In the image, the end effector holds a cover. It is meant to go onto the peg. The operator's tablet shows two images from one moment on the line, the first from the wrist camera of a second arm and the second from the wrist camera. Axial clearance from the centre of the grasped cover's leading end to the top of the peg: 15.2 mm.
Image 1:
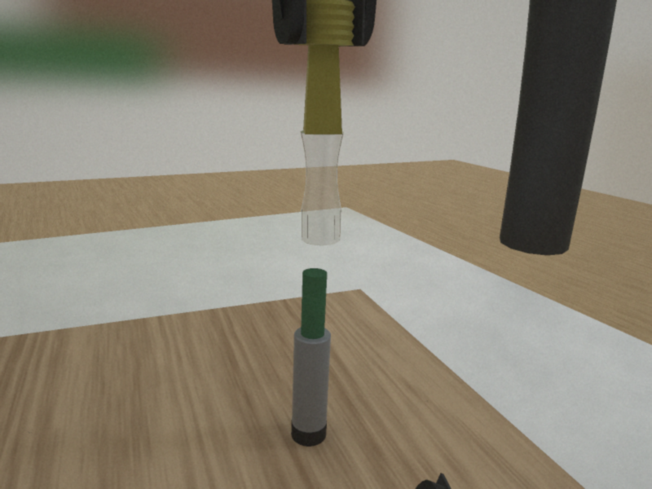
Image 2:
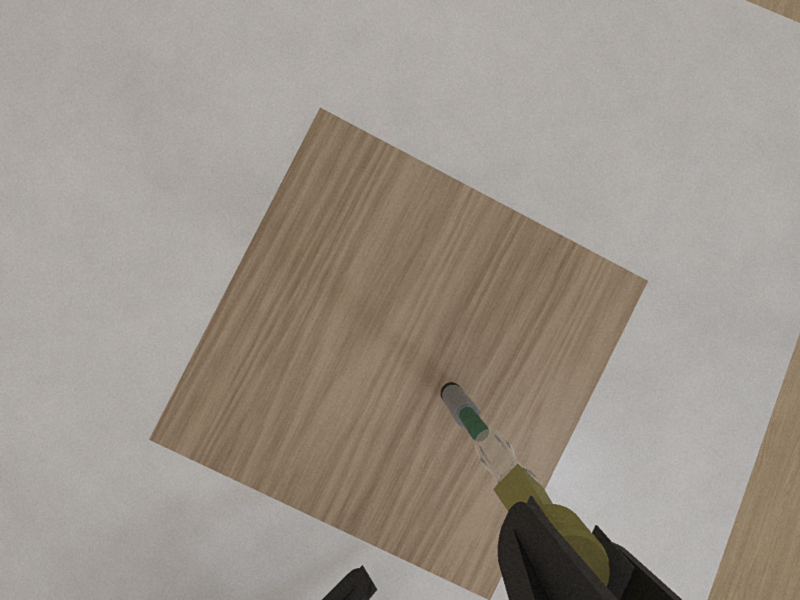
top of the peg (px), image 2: (479, 431)
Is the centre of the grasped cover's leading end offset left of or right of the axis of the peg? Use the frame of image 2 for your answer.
right
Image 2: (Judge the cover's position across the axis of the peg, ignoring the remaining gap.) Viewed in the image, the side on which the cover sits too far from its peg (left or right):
Right
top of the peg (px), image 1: (314, 272)
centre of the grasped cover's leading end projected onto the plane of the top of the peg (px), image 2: (482, 434)
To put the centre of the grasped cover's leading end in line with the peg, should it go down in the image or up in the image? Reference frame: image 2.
up
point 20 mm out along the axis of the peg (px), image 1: (316, 228)
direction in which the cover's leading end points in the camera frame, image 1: [-0.02, 0.94, 0.35]
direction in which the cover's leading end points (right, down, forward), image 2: [-0.01, 0.00, 1.00]
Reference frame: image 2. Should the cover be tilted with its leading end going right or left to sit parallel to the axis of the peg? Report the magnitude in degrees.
left, 2°
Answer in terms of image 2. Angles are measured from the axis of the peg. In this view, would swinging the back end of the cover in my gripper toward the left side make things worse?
Yes
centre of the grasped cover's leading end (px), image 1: (320, 238)
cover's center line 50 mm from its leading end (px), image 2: (523, 496)
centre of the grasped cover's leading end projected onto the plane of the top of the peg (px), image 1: (319, 272)
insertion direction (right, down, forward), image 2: [-0.05, -0.01, 1.00]
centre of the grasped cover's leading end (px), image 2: (490, 444)
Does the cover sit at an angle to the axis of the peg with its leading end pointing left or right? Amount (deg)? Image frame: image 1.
right, 2°
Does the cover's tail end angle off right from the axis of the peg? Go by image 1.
no
